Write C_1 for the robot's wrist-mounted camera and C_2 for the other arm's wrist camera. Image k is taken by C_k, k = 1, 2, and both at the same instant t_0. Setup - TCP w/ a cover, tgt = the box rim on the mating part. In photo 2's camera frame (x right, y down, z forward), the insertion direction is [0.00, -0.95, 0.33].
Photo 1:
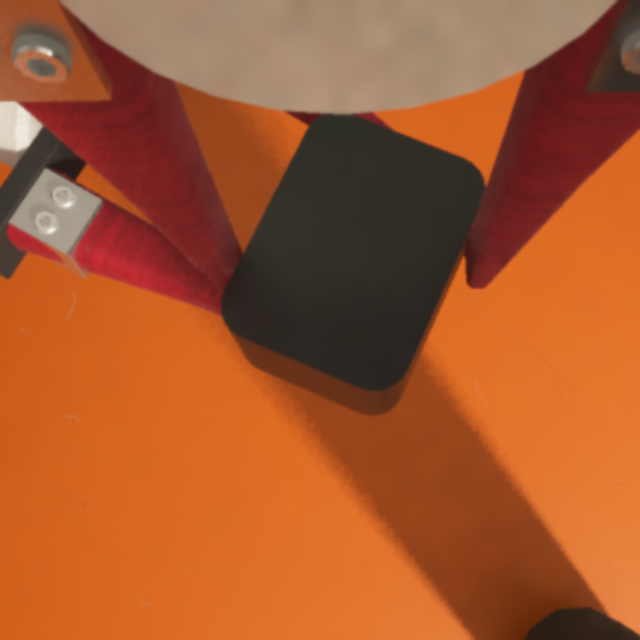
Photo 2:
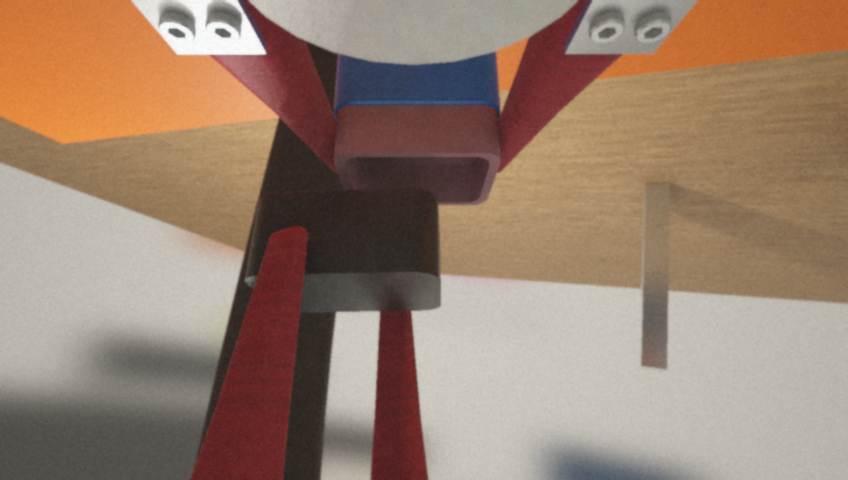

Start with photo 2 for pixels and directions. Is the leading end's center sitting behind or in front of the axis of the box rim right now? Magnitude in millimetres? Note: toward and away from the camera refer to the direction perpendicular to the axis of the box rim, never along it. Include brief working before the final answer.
Photo 2: leading end at (356, 221), box rim at (417, 182)
Photo 1: leading end at (356, 290), box rim at (377, 236)
Let g be the gap along the axis, d the offset away from photo 2's camera, and s the offset to the right in photo 2
s ≈ -20.4 mm
In photo 2 it looks 13.2 mm out along the axis: 0.89 g + 0.46 d + 0.04 s = 13.2
In photo 1 it looks -2.4 mm across the axis (right is positive): 0.93 d + 0.36 s = -2.4
Solving: g = 13.0 mm, d = 5.3 mm
=> Behind, 5.3 mm

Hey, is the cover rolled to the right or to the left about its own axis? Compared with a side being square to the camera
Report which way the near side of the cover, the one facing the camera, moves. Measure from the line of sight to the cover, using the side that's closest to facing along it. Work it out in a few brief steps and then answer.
Across its leading end, its midline runs from (276, 223) to (439, 218)
Square to the camera, that would run from (270, 214) to (437, 226)
So it's rolled about 13° to the left
=> Left

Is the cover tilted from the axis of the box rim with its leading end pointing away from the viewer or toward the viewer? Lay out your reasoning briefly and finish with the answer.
Leading end at (356, 221)
20 mm back along its center line: (352, 276)
If it were straight, that would be at (353, 277)
The difference has a component of 1.1 px toward the viewer
At about 0.81 px/mm, that's 1.1 / 0.81 = 1.4 mm
Its back end leans asin(1.4 / 20) = 4° that way, so its leading end points away from the viewer
=> Away

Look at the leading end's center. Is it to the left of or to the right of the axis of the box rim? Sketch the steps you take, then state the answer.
Leading end at (356, 221), box rim at (417, 182)
Gap along the axis ≈ 12.9 mm
Pushed straight on, it lands at (358, 187)
Its miss has a component of 58.9 px to the left
Scale that way ≈ 2.89 px/mm
Offset = 58.9 / 2.89 = 20.4 mm
=> Left

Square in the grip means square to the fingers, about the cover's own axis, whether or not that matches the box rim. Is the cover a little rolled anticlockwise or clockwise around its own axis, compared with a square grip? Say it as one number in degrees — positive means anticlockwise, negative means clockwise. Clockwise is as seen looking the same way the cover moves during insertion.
-25

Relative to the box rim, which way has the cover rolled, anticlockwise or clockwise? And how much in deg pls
Anticlockwise, 4°

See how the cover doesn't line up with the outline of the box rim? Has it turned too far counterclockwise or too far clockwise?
counterclockwise
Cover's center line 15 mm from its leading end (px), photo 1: (355, 266)
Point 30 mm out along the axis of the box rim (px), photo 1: (388, 182)
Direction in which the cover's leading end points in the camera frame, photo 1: [0.00, 0.21, 0.98]
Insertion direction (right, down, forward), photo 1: [-0.06, 0.18, 0.98]
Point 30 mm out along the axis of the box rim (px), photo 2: (417, 266)
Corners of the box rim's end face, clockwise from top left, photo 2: (330, 153), (503, 153), (485, 205), (349, 205)
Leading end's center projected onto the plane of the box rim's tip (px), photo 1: (353, 306)

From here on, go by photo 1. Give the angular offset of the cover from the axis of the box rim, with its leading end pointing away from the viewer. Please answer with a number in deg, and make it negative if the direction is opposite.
-1

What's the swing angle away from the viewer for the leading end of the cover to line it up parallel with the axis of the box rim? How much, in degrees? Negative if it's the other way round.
1
